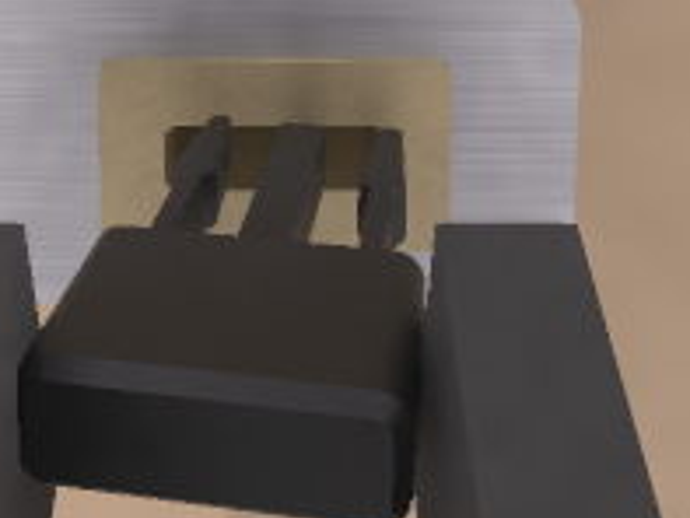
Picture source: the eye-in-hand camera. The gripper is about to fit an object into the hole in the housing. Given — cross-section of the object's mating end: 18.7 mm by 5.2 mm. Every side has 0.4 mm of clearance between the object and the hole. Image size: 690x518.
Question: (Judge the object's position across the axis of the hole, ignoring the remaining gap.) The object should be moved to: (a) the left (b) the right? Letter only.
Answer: a
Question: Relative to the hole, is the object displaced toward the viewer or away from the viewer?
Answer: Toward the viewer
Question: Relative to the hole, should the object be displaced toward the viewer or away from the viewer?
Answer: Away from the viewer
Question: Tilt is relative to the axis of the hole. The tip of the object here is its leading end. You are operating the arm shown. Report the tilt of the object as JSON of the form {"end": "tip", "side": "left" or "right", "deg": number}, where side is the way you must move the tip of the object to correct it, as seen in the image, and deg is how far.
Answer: {"end": "tip", "side": "left", "deg": 10}
